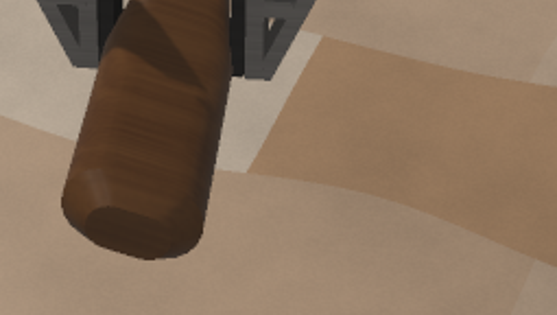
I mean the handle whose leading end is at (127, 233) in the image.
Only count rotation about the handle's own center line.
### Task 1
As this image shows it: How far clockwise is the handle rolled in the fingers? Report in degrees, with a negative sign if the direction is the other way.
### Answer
16
